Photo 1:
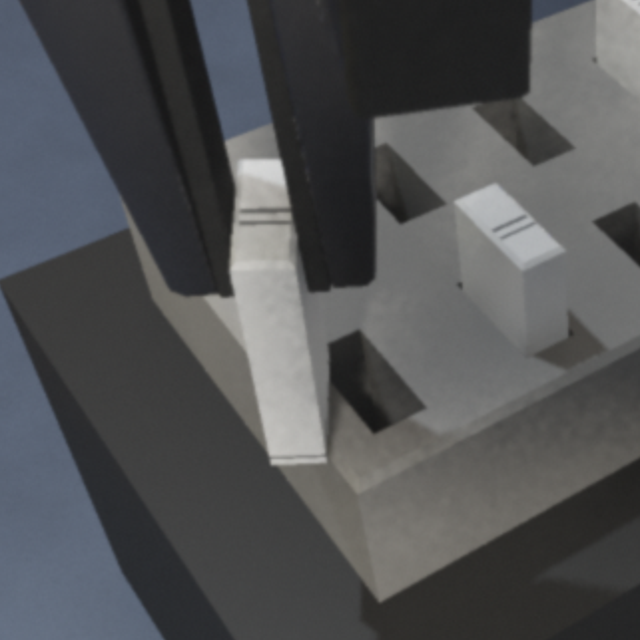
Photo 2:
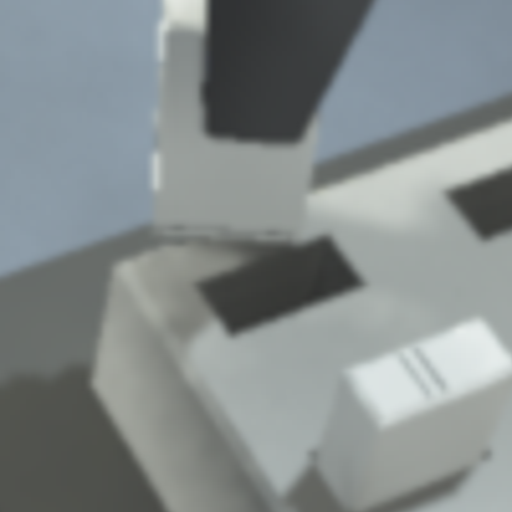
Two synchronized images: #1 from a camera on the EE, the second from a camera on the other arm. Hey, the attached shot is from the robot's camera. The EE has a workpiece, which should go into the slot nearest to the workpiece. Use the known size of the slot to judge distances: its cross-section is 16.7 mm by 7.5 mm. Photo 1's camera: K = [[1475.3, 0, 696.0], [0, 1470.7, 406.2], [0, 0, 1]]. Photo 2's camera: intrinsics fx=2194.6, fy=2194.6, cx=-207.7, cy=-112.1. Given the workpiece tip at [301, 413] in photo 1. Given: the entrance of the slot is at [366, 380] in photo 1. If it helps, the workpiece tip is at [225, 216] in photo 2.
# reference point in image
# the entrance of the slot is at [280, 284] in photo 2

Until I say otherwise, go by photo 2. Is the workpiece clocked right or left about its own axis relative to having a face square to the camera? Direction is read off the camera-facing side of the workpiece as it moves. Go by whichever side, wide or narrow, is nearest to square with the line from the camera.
right
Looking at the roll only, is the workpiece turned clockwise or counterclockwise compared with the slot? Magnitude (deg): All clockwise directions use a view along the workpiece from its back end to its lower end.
clockwise, 30°
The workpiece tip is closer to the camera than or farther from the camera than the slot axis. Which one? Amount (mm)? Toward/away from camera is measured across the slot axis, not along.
farther, 6 mm
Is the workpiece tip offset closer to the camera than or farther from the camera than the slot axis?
farther
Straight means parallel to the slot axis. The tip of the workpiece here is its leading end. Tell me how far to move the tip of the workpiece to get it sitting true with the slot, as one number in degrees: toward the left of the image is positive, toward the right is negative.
4°
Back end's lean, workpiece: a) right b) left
b
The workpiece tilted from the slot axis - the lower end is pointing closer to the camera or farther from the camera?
farther
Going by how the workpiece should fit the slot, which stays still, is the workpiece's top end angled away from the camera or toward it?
The top end is angled 4 degrees toward the camera.
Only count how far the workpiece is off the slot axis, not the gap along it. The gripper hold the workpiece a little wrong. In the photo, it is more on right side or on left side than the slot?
Left side
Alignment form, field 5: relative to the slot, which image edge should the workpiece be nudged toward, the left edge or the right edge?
Right edge
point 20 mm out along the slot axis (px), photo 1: [345, 262]
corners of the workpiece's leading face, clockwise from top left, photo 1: [282, 368], [324, 366], [321, 461], [277, 463]
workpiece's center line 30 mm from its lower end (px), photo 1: [271, 243]
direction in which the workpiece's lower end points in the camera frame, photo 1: [-0.11, 0.60, 0.79]
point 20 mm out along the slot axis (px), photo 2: [313, 164]
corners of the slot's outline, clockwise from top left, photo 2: [192, 282], [328, 232], [368, 286], [230, 338]
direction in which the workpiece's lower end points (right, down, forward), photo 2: [0.08, 0.68, 0.73]
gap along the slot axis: 1 mm
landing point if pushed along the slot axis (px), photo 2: [224, 221]
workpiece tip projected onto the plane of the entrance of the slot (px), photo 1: [303, 418]
